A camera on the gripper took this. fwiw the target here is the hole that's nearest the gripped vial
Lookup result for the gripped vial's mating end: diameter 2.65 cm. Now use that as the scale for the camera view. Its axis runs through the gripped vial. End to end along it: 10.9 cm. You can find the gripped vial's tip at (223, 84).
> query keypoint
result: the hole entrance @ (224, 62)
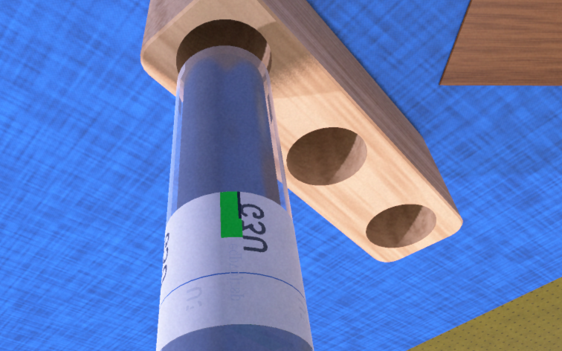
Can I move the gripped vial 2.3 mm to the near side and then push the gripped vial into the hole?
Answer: Yes. It's already straight, so go ahead.
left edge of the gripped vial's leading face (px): (182, 86)
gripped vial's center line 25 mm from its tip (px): (226, 142)
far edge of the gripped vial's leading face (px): (225, 116)
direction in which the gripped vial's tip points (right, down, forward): [-0.03, -0.68, 0.73]
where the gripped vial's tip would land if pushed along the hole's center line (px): (223, 69)
